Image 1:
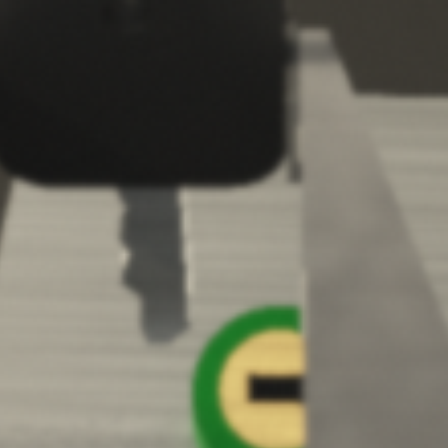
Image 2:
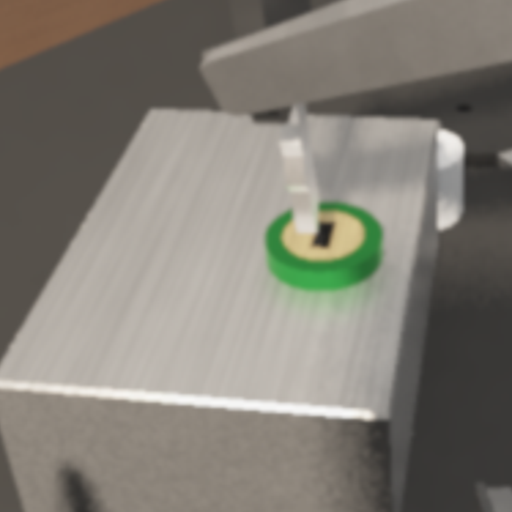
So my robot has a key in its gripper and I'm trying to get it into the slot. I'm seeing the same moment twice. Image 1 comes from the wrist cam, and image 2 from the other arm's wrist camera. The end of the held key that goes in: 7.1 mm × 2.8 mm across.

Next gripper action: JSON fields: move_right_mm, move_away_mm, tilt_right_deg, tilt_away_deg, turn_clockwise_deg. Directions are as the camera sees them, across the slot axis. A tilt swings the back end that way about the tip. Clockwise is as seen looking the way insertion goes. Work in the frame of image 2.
{"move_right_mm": 2.3, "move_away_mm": 12.6, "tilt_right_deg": 3, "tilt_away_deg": 1, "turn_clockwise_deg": 1}
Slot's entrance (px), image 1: (280, 389)
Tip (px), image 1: (159, 332)
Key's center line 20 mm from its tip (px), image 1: (147, 202)
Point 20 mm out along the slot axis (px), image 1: (283, 278)
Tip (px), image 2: (307, 228)
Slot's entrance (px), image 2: (323, 234)
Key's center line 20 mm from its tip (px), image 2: (290, 113)
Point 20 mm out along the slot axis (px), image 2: (316, 129)
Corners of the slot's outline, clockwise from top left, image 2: (317, 221), (336, 222), (329, 249), (309, 248)
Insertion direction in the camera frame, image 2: [0.05, 0.83, 0.55]
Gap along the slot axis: 11 mm
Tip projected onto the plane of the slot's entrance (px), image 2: (312, 284)
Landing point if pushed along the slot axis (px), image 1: (162, 389)
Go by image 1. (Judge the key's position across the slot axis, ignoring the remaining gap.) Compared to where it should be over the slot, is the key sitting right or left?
left
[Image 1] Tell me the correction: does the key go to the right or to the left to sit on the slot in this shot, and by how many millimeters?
To the right, 13 millimeters
